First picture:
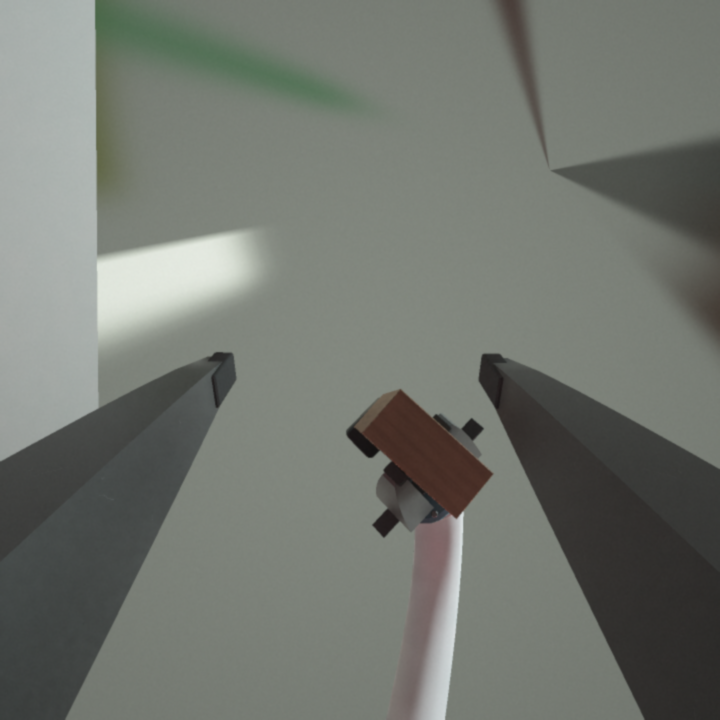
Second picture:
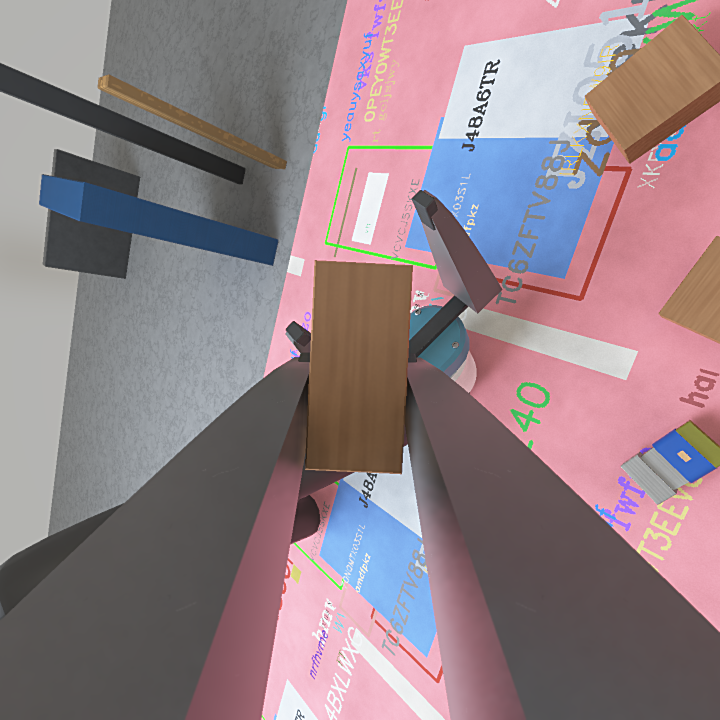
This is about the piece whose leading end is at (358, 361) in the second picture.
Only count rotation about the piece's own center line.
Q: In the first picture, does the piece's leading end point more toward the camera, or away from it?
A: toward
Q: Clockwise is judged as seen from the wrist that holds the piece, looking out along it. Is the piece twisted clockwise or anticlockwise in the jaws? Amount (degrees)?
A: 3 degrees clockwise
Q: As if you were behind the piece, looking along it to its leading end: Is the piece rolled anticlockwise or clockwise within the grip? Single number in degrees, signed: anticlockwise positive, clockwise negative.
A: -3
